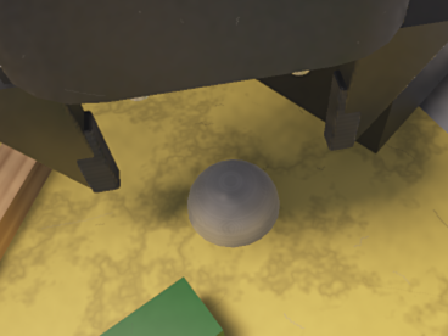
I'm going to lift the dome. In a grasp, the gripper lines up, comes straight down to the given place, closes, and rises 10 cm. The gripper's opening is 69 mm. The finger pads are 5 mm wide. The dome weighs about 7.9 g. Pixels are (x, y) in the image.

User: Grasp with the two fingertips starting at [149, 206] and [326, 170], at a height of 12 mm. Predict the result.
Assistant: It slips out of the fingers as they lift.
